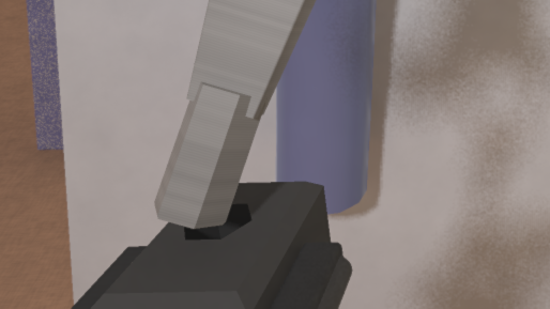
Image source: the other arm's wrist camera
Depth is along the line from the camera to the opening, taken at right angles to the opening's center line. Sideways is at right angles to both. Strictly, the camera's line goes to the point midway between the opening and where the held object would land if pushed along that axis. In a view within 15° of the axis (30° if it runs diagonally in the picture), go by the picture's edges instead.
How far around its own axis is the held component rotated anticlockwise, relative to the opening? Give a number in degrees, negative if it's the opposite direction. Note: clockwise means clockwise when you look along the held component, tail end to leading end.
3

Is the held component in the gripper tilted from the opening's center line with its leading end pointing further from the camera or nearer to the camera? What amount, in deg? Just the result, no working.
nearer, 8°

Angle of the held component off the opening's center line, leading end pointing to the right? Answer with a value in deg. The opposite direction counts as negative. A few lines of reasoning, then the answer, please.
Leading end at (188, 215)
30 mm back along its center line: (256, 19)
If it were straight, that would be at (151, 19)
The difference has a component of 104.4 px to the right
At about 7.85 px/mm, that's 104.4 / 7.85 = 13.3 mm
Its tail end leans asin(13.3 / 30) = 26° that way, so its leading end points to the left
Answer: -26

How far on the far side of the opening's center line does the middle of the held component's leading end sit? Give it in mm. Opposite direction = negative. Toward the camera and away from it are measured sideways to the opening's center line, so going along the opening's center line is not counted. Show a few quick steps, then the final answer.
Leading end at (188, 215), opening at (217, 221)
Gap along the axis ≈ 5.3 mm
Pushed straight in, it lands at (194, 246)
Its miss has a component of 18.3 px nearer to the camera
Scale that way ≈ 3.42 px/mm
Offset = 18.3 / 3.42 = 5.4 mm
Answer: -5.4

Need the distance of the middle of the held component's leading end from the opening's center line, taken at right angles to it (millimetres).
6.5 mm
